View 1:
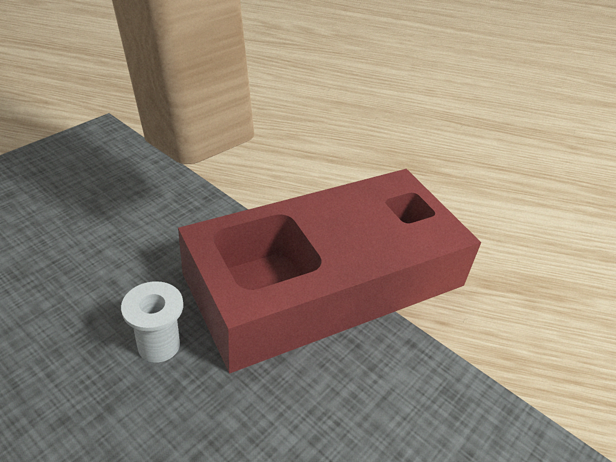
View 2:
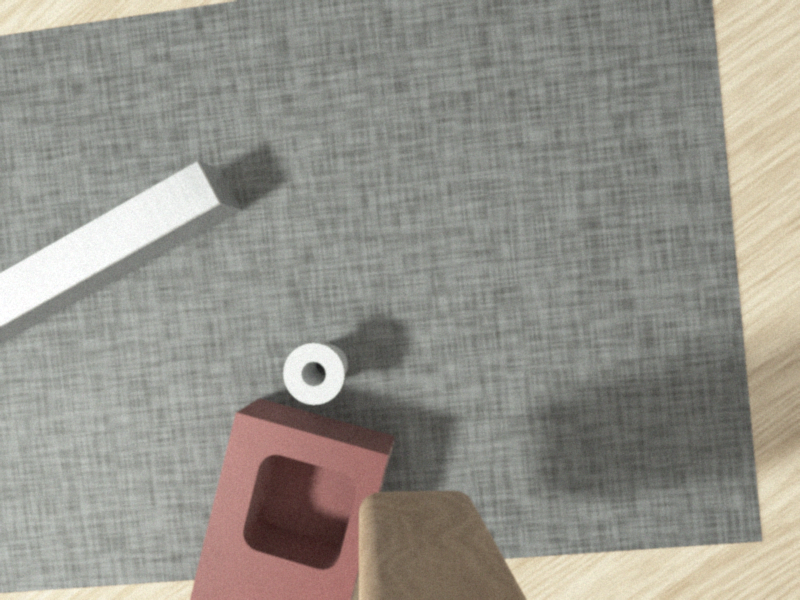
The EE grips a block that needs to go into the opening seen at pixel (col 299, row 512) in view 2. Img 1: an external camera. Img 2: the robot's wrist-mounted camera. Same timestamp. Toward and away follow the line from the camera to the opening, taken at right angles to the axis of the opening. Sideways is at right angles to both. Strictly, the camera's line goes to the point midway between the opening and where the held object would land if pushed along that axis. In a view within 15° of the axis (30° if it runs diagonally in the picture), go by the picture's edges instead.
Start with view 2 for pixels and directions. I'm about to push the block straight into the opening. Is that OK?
Not yet. Tilt the block's back end 8° left and 5° away from the camera, pivoting on its tip. Roll it 15° clockwise, as seen from its back end. Shift the block 41 mm left and 18 mm away from the camera. Then push it straight in.
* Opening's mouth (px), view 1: [266, 249]
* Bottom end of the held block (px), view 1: [199, 137]
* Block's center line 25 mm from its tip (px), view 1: [189, 78]
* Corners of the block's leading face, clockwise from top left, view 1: [140, 137], [211, 111], [259, 136], [186, 167]
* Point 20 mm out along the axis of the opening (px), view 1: [268, 212]
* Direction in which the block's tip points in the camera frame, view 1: [0.04, 0.80, 0.60]
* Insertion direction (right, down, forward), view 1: [-0.08, 0.73, 0.67]
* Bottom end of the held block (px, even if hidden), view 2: [416, 548]
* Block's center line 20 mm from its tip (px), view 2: [423, 575]
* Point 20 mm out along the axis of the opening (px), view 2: [284, 533]
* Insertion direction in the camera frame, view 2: [0.09, -0.04, 1.00]
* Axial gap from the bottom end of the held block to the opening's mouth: 31 mm
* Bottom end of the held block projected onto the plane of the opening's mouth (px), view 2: [422, 513]
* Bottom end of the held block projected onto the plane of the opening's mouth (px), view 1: [202, 194]
